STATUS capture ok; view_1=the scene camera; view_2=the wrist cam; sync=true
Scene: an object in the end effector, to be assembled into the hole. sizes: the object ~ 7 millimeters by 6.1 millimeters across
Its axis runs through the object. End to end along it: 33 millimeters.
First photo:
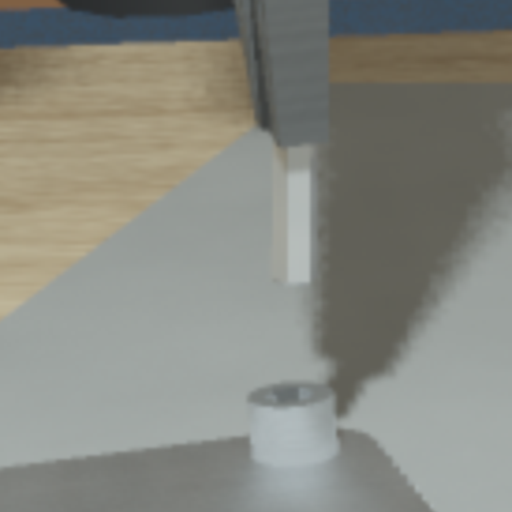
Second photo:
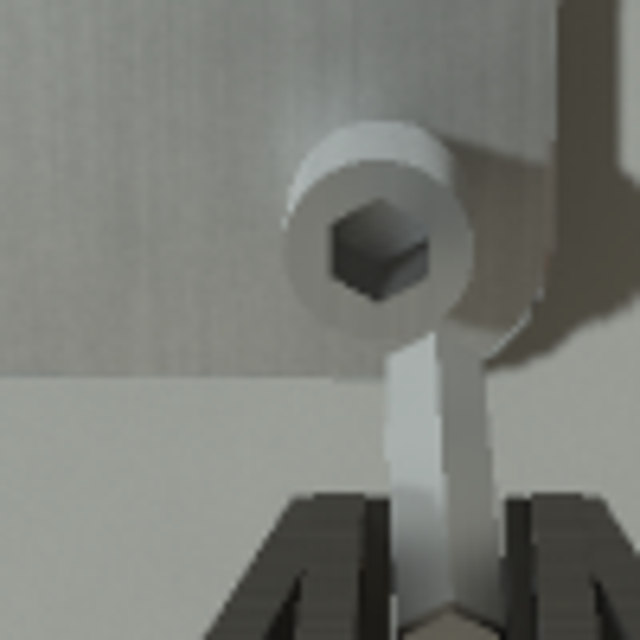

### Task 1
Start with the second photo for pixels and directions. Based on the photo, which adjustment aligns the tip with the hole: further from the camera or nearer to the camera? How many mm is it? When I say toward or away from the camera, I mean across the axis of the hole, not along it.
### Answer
Nearer, 2.7 mm
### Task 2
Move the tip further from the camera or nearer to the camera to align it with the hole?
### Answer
Nearer
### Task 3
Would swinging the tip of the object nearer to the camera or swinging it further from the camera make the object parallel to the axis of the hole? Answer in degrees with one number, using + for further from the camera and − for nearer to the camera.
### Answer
+6
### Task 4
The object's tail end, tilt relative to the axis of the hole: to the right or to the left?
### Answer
Right
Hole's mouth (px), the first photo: (290, 394)
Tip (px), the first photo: (294, 281)
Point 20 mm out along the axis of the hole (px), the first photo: (279, 268)
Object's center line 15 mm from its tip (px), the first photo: (295, 185)
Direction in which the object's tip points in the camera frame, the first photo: [0.03, 0.98, 0.19]
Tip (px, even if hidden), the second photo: (434, 378)
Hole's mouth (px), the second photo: (378, 251)
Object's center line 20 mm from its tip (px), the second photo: (443, 535)
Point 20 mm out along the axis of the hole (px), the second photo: (371, 355)
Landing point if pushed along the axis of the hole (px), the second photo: (435, 290)
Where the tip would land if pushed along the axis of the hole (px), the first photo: (302, 385)
